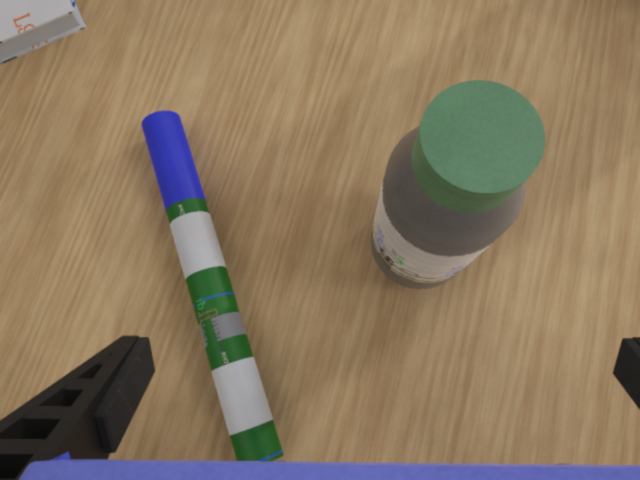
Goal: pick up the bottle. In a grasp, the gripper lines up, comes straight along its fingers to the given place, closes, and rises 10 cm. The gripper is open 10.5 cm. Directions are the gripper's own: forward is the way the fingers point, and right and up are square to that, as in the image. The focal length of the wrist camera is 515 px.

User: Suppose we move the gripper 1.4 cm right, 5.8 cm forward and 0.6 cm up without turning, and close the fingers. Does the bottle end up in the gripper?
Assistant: Yes
